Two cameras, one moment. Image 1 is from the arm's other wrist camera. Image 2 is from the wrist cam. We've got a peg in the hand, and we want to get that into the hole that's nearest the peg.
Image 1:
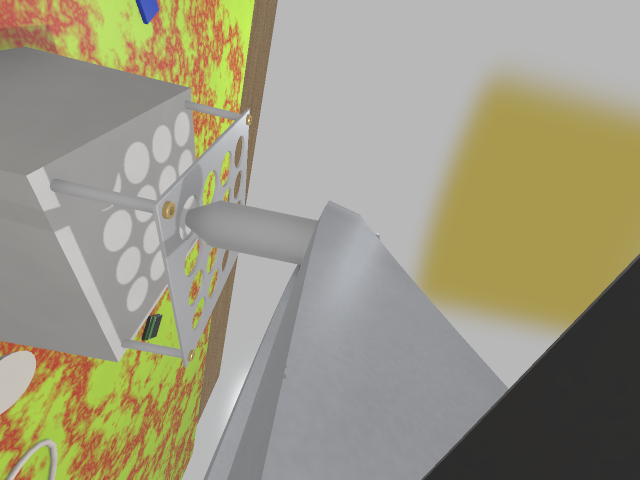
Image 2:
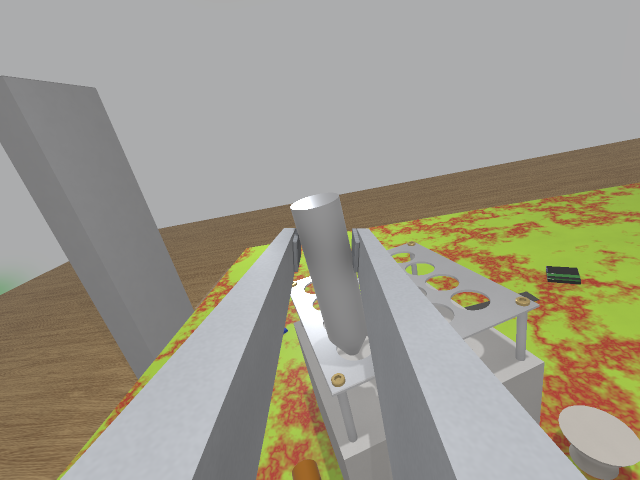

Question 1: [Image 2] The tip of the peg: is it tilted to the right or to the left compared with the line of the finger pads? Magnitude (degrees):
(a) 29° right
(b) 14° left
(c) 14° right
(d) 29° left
c
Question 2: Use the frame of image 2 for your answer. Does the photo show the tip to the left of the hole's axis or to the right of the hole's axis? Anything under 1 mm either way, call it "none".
left
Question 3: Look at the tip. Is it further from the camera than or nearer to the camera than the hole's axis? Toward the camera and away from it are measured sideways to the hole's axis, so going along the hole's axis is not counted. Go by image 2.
nearer
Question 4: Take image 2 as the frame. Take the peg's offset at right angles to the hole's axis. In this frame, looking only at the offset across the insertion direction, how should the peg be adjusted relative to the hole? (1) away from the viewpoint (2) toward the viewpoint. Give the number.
1
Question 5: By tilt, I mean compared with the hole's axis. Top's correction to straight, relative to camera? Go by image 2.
2° away from the camera.
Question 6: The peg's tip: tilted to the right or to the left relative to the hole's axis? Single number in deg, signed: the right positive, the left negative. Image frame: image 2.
+2
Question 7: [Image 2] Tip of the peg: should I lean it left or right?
Left.
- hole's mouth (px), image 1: [190, 217]
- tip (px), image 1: [189, 217]
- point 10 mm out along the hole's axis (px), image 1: [211, 222]
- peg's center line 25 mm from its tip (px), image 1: [244, 229]
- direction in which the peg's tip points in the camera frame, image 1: [-0.98, -0.20, -0.03]
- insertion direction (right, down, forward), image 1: [-0.97, -0.22, -0.07]
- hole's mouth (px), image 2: [355, 345]
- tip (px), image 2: [352, 349]
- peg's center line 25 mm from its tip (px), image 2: [343, 312]
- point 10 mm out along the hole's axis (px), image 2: [352, 331]
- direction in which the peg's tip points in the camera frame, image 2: [0.23, 0.90, 0.38]
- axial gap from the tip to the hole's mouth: 1.4 mm
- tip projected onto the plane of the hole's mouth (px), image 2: [353, 351]
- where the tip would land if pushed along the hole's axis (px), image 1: [186, 217]
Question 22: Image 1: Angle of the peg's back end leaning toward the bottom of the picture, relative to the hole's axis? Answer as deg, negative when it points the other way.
-1
